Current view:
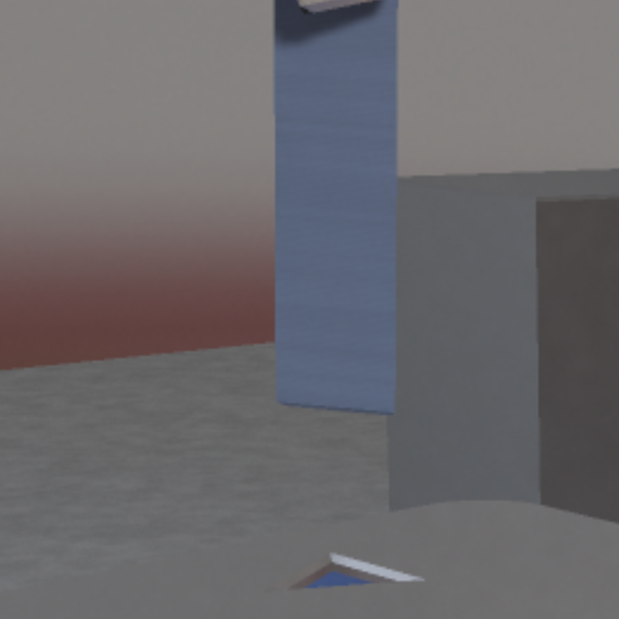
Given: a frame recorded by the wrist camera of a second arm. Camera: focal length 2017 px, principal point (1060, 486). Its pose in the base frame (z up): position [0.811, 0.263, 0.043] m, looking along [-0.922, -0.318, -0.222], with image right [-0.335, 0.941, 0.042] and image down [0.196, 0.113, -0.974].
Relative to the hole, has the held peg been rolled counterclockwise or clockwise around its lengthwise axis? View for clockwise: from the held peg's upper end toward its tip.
clockwise

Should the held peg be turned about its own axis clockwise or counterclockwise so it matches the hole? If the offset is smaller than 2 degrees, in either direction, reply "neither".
counterclockwise
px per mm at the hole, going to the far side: 1.8
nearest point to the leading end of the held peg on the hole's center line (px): (333, 409)

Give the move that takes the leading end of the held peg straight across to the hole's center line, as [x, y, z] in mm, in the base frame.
[3.5, -0.5, 0.0]

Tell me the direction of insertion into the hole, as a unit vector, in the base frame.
[0.00, 0.00, -1.00]

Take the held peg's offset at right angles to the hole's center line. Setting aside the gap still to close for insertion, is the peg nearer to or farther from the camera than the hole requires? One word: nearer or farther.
farther

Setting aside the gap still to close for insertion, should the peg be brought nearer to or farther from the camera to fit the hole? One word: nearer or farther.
nearer

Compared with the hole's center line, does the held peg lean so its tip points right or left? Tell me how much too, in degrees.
2 degrees left
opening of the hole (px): (340, 574)

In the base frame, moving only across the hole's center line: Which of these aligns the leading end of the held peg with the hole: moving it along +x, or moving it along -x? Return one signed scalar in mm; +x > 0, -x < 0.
+3.5
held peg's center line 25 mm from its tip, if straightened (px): (346, 234)

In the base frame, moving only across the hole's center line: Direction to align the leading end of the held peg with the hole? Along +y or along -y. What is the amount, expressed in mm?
0.5 mm -y
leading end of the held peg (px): (352, 406)
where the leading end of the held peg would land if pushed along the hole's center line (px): (358, 569)

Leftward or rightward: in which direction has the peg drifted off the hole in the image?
Rightward

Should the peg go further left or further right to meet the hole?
left

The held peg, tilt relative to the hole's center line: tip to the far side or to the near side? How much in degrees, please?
1 degree to the near side
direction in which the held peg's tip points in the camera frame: [-0.07, 0.98, 0.19]
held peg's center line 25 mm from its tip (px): (353, 234)
